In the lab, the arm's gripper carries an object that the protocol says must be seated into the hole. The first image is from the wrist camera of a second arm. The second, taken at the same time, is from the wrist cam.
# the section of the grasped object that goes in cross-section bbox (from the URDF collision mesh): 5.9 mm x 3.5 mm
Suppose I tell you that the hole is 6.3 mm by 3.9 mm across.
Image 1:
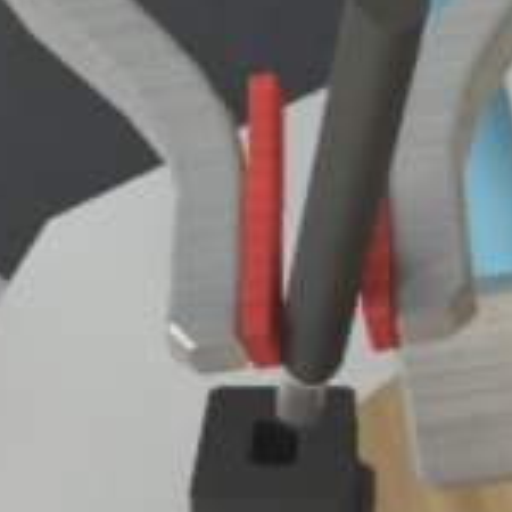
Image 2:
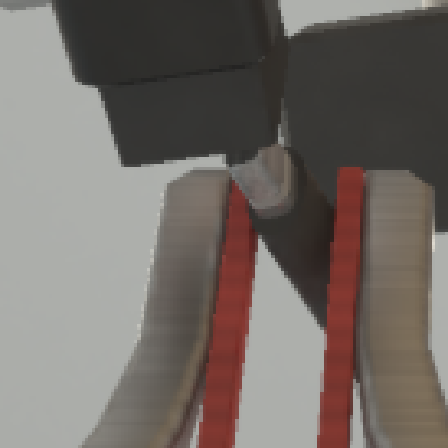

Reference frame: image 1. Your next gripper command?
Swing the object's back end 10 degrees left and 12 degrees away from the camera, pivoting on its tip. Shift the object 2 mm left. Then guide it straight in.
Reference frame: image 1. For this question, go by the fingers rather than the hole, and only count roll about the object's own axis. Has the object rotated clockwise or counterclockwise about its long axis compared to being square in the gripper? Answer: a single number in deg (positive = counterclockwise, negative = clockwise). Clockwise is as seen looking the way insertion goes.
-4
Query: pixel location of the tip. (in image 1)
(299, 399)
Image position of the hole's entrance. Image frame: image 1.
(276, 440)
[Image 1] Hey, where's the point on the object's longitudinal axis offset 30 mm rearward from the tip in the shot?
(363, 113)
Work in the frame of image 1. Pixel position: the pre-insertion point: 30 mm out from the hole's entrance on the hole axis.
(258, 117)
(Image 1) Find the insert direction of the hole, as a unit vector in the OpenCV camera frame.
[0.00, 0.88, 0.47]
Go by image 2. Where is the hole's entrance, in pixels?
(208, 102)
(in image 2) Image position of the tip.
(243, 139)
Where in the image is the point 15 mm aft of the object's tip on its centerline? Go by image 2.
(312, 246)
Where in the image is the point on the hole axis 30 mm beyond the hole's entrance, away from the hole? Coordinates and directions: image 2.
(280, 369)
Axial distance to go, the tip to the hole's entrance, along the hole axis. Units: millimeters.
4 mm
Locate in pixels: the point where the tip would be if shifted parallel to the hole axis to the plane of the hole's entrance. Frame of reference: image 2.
(232, 99)
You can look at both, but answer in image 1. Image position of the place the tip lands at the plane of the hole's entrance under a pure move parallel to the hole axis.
(300, 440)
